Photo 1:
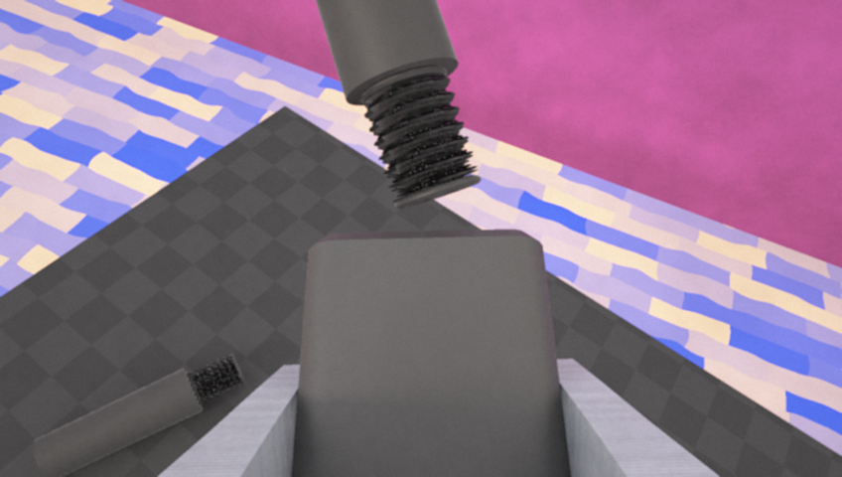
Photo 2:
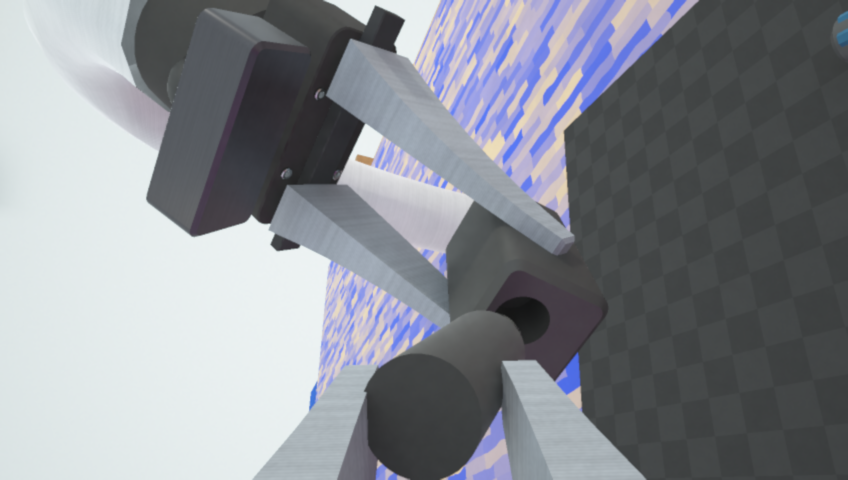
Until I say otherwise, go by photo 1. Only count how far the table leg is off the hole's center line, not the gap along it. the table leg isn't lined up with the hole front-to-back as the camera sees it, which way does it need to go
back, away from the camera

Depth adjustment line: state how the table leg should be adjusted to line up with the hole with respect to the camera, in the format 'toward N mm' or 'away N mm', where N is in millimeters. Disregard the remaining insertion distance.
away 7 mm

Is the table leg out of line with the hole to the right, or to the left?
right

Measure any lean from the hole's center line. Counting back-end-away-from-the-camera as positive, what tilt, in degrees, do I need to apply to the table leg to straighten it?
27 degrees

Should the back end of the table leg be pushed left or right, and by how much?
Right, 17°

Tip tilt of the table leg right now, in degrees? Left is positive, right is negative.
-17°
